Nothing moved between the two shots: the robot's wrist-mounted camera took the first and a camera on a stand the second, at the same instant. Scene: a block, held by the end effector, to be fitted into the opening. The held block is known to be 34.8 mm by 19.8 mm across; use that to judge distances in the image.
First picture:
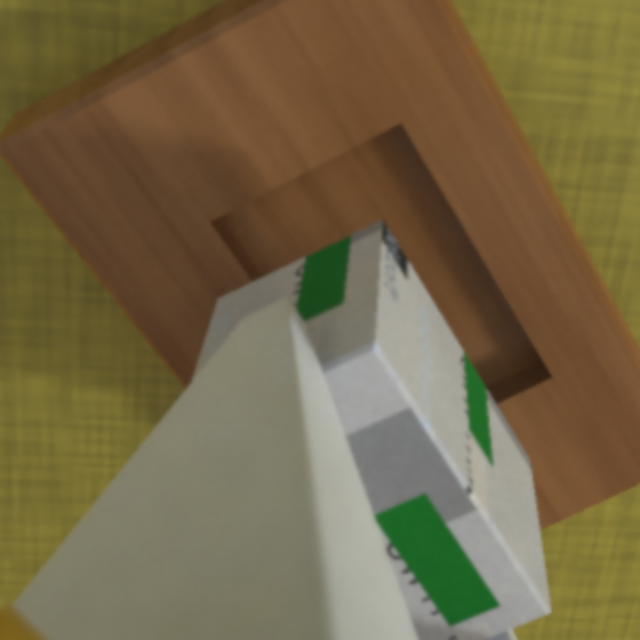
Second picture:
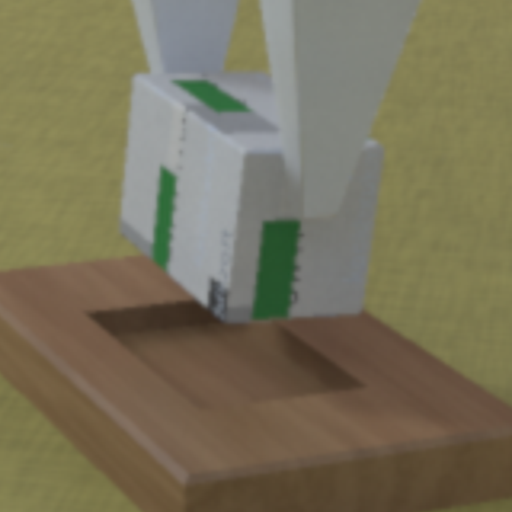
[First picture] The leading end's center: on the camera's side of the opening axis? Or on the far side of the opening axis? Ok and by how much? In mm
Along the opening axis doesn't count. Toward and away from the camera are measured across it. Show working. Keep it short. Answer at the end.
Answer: The first picture: leading end at (380, 379), opening at (389, 303)
The second picture: leading end at (236, 273), opening at (220, 348)
Let g be the gap along the axis, d the offset away from the first picture's camera, and s the offset to the right in the first picture
s ≈ -1.7 mm
In the first picture it looks 8.1 mm out along the axis: 0.54 g + 0.84 d + 0.01 s = 8.1
In the second picture it looks 10.1 mm out along the axis: 0.94 g + 0.35 d = 10.1
Solving: g = 9.4 mm, d = 3.6 mm
Answer: far side, 3.6 mm
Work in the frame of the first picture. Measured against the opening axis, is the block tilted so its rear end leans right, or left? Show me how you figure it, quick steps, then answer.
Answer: Leading end at (380, 379)
20 mm back along its center line: (373, 506)
If it were straight, that would be at (388, 509)
The difference has a component of 14.3 px left
At about 10.75 px/mm, that's 14.3 / 10.75 = 1.3 mm
Its rear end leans asin(1.3 / 20) = 4° that way, so its leading end points right
Answer: left
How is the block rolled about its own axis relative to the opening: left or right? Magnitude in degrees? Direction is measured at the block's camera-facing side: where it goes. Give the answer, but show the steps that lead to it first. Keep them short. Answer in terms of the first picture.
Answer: Across its leading end, its midline runs from (305, 413) to (456, 345)
Matched to the opening, that would run from (305, 413) to (456, 344)
So it's rolled about 0°
Answer: 0°
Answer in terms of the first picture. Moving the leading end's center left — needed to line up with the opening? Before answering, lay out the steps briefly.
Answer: Leading end at (380, 379), opening at (389, 303)
Gap along the axis ≈ 9.5 mm
Pushed straight in, it lands at (377, 331)
Its miss has a component of 14.7 px left
Scale that way ≈ 8.56 px/mm
Offset = 14.7 / 8.56 = 1.7 mm
Answer: no
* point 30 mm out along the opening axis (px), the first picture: (404, 480)
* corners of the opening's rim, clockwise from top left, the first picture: (209, 222), (401, 123), (552, 377), (380, 460)
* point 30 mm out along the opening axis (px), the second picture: (229, 132)
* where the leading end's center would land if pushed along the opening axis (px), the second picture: (233, 339)
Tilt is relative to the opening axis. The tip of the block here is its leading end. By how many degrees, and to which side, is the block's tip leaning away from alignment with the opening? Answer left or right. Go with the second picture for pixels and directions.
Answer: 4 degrees, left
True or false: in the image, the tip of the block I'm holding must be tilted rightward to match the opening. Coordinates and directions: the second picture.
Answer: True
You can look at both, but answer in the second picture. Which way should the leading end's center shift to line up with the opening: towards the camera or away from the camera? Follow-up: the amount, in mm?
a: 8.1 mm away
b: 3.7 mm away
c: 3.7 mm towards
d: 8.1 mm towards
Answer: c
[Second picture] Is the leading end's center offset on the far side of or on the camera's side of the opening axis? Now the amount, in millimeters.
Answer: far side, 3.7 mm
